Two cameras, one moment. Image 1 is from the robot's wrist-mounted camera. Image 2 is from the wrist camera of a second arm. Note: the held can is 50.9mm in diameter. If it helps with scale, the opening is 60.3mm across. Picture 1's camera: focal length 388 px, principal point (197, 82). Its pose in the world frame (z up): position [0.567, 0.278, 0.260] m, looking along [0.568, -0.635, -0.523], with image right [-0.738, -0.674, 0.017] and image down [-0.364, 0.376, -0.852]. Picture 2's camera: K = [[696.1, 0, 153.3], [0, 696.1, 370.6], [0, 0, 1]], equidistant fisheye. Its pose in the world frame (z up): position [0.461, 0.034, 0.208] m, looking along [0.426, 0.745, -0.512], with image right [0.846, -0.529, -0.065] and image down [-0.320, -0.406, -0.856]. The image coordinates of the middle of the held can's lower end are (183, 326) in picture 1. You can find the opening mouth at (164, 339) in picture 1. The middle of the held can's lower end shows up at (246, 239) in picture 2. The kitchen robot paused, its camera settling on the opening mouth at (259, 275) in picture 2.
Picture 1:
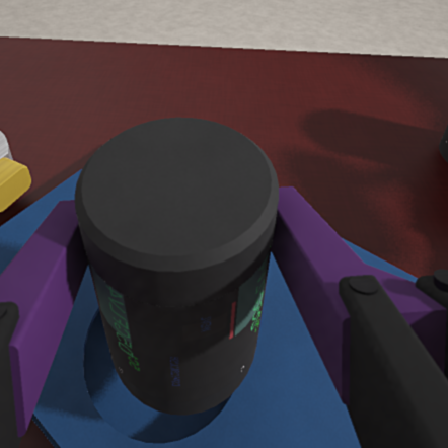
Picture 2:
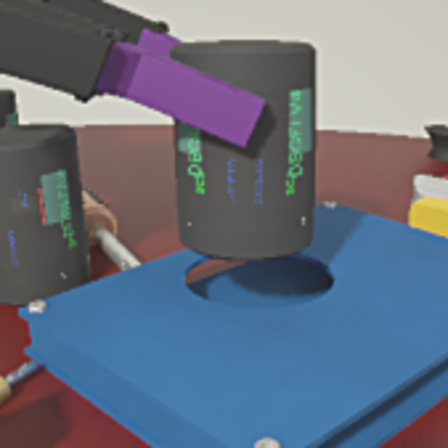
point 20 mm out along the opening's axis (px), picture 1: (162, 311)
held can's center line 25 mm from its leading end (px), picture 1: (182, 285)
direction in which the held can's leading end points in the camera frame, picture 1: [0.00, 0.86, 0.52]
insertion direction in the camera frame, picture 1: [-0.02, 0.85, 0.52]
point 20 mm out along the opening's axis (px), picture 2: (259, 227)
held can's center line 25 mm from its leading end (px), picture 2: (245, 175)
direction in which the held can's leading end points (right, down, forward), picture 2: [0.05, 0.87, 0.50]
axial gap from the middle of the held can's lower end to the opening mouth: 17.8 mm
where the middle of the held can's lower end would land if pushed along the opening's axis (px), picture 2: (246, 282)
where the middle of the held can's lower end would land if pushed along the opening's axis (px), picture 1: (184, 351)
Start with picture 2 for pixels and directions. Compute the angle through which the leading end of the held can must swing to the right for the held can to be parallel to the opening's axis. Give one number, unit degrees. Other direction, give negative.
0.5
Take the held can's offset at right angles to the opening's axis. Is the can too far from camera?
No
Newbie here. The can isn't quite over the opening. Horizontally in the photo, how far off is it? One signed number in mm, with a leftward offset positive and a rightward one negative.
+5.0 mm
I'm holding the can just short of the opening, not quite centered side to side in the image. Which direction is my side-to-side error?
Leftward.
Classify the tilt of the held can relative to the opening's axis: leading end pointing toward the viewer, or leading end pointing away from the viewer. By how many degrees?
1.2° toward
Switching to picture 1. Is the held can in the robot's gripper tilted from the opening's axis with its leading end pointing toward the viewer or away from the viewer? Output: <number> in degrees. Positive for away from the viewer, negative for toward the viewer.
-0.4
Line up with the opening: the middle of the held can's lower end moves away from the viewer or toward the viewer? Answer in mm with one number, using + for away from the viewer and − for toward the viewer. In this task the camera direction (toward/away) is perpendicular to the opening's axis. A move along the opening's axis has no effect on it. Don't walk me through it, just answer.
4.5
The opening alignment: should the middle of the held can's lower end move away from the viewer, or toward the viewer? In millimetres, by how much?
4.5 mm away
